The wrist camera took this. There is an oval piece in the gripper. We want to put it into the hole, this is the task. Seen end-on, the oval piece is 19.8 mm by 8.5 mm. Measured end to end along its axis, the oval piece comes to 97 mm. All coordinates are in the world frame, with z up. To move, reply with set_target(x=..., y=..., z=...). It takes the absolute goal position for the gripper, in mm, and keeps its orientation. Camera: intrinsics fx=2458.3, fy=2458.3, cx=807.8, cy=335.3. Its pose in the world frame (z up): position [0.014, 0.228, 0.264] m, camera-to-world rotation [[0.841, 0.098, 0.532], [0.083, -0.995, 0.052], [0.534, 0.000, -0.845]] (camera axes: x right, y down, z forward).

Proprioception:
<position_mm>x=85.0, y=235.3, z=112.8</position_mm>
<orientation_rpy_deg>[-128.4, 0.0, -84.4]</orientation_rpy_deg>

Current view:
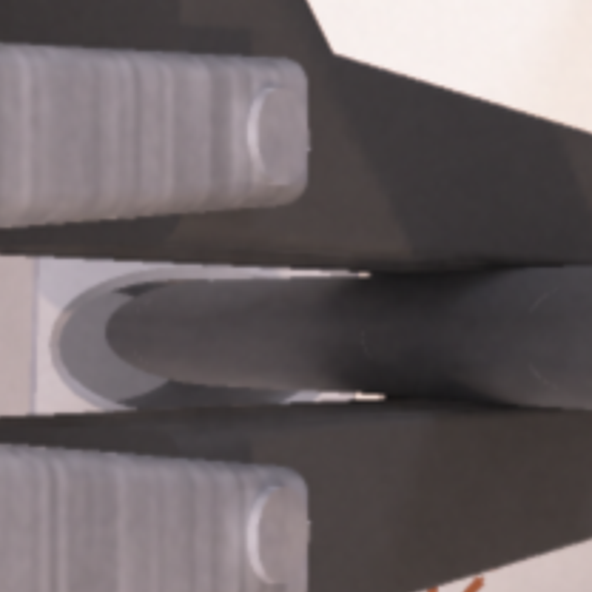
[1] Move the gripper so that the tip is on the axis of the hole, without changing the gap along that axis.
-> set_target(x=84.8, y=234.0, z=112.8)
